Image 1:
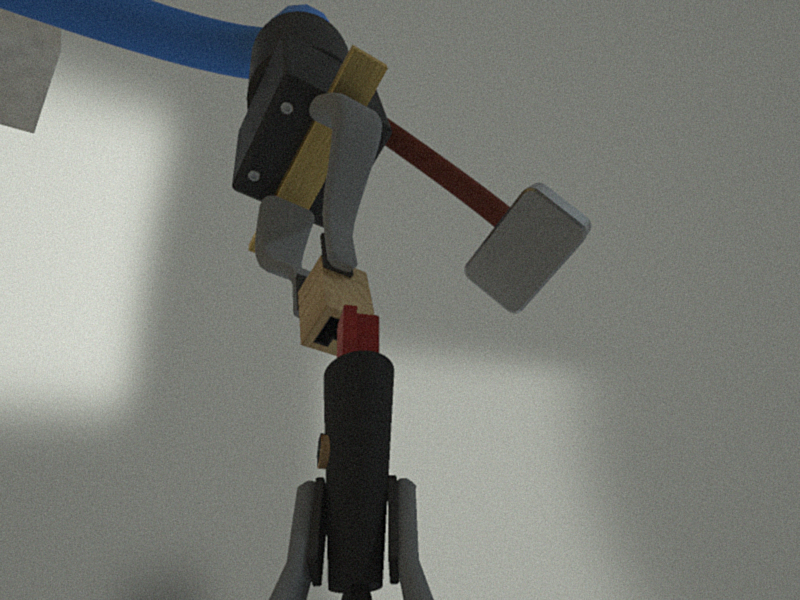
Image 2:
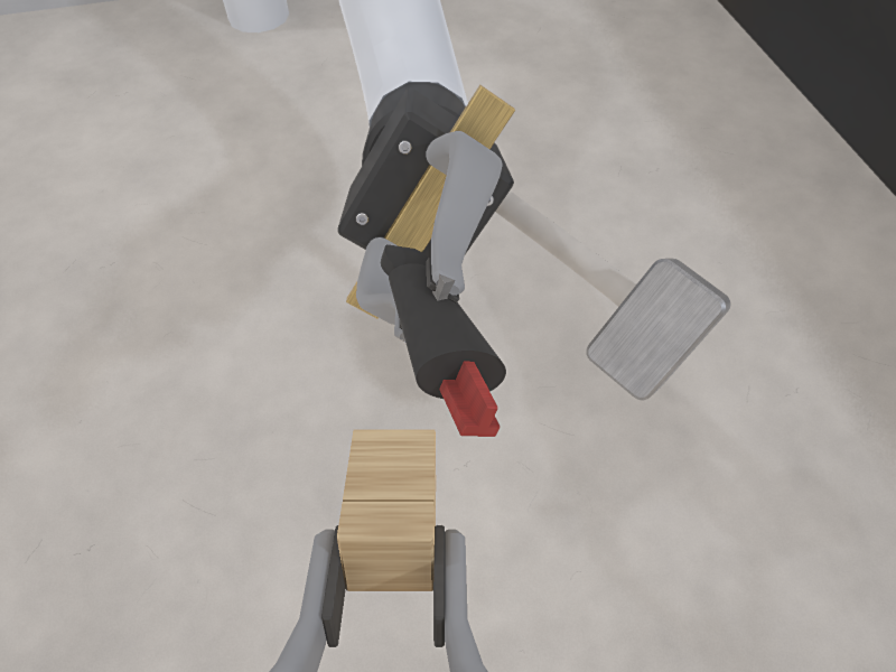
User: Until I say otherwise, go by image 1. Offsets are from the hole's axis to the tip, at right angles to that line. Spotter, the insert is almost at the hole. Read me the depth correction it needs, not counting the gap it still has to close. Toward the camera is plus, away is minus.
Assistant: -19.8 mm
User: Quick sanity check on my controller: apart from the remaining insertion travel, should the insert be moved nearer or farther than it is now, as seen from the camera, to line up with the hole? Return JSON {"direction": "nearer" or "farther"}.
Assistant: {"direction": "farther"}
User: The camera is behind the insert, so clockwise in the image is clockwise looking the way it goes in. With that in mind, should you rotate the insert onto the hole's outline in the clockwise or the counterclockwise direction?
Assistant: Rotate it in the clockwise direction.
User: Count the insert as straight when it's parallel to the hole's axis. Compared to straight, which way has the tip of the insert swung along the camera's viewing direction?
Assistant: Toward the camera
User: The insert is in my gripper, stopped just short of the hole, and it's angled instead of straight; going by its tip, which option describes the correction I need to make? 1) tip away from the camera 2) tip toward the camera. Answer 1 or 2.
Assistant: 1
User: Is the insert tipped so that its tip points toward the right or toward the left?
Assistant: Its tip points toward the right.
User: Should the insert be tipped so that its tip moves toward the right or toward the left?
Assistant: Its tip should move toward the left.
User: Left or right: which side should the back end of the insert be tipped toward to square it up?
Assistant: Right
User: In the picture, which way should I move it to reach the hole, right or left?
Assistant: left
